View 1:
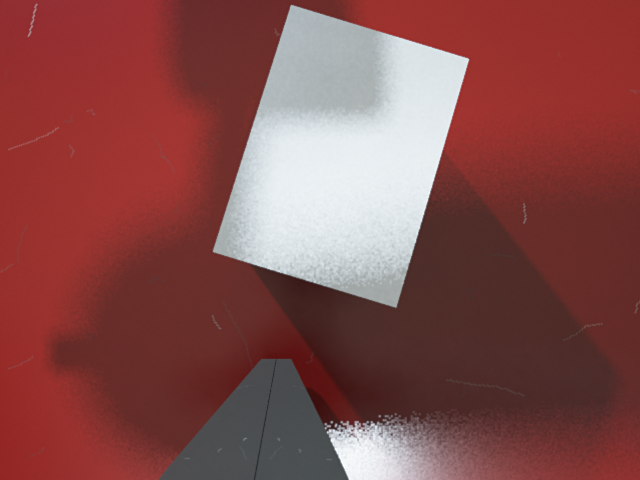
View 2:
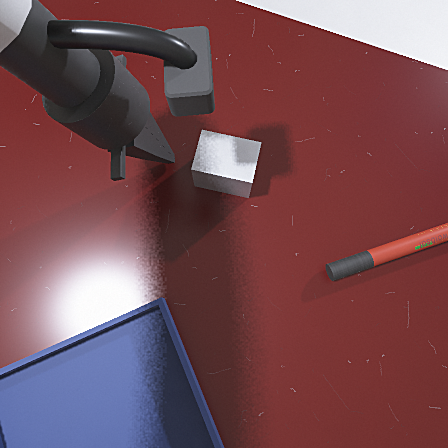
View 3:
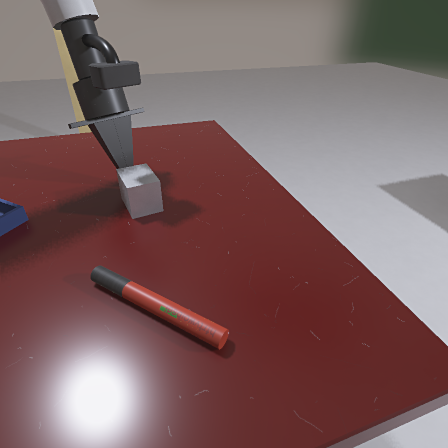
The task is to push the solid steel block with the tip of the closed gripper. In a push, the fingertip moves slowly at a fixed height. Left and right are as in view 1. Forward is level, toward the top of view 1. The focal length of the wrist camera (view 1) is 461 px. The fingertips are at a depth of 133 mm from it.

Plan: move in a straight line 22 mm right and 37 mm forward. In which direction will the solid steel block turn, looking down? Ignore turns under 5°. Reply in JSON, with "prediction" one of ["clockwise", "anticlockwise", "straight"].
{"prediction": "anticlockwise"}

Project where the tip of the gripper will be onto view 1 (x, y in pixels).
[353, 240]

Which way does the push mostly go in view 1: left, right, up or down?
up

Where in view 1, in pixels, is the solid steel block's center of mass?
[337, 173]

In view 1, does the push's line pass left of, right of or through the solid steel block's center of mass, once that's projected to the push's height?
Right of it

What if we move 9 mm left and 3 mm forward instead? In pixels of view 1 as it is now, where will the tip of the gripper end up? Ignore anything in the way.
[245, 356]
